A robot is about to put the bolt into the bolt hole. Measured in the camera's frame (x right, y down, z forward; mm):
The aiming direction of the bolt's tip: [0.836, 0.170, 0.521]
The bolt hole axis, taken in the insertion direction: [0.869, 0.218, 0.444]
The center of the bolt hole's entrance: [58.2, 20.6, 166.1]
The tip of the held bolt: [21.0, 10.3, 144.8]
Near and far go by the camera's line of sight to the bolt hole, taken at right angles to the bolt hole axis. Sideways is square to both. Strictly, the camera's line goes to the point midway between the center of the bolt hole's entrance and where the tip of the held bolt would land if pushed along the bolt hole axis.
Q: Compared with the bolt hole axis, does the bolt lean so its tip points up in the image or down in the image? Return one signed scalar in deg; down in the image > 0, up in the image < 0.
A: -2
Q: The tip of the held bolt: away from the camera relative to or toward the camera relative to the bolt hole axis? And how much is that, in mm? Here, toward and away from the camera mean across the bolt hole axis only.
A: toward, 2.0 mm
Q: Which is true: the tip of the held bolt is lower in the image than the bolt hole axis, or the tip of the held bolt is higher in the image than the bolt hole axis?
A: higher
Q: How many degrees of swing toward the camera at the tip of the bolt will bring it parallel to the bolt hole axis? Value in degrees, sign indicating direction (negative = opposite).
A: 5
